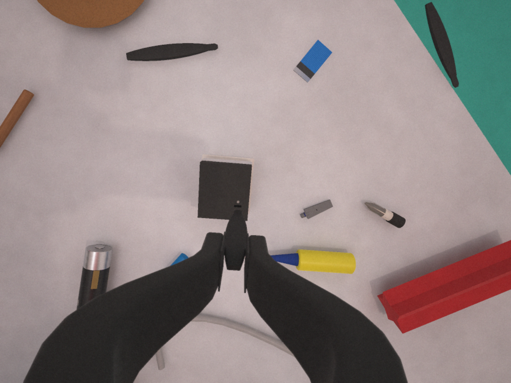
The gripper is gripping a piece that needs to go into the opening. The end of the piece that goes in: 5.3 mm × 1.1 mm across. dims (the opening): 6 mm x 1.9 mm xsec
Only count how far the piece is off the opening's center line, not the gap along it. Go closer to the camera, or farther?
Farther.
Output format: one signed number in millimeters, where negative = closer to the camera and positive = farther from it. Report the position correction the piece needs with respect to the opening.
4.9
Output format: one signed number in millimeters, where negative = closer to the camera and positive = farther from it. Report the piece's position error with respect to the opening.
-4.9
